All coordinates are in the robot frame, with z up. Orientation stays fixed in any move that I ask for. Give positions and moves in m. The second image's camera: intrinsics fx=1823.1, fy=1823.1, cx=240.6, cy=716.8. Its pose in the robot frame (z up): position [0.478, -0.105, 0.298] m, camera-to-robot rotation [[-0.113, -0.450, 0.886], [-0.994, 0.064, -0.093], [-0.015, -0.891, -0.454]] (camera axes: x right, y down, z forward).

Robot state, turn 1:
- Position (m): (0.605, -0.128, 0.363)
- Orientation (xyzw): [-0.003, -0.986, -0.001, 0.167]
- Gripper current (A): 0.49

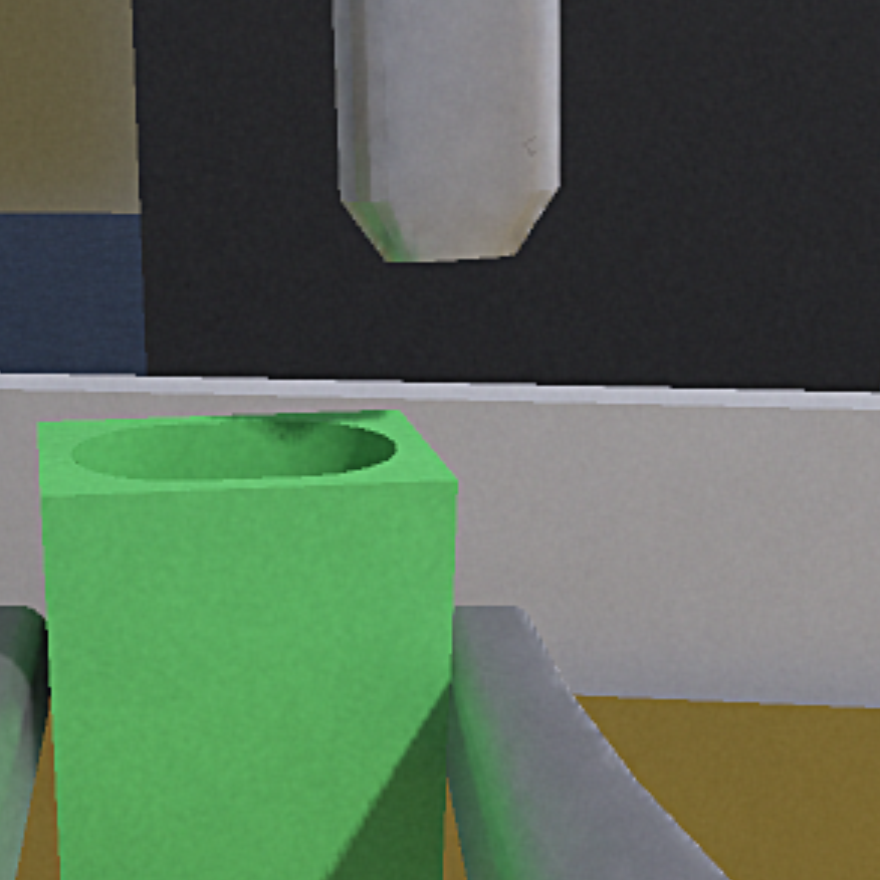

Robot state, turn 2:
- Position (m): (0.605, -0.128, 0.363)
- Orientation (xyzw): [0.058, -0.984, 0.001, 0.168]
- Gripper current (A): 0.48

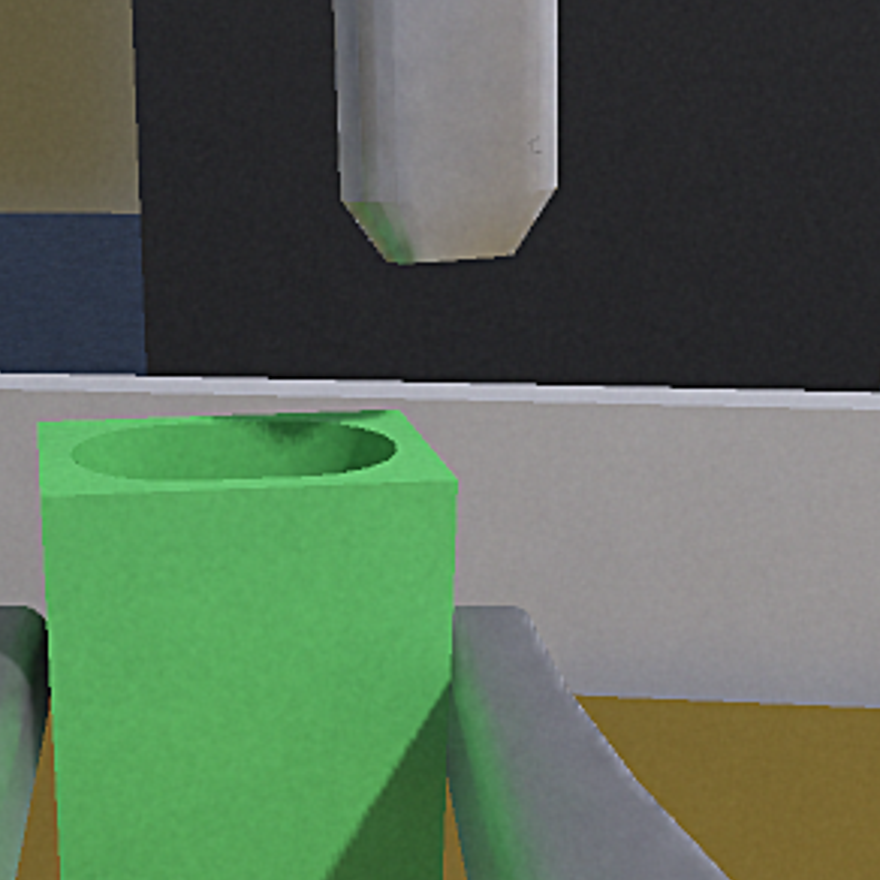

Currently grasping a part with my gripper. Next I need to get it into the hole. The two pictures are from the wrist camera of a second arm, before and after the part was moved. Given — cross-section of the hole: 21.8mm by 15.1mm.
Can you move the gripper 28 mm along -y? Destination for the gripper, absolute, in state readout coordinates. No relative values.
(0.605, -0.156, 0.363)
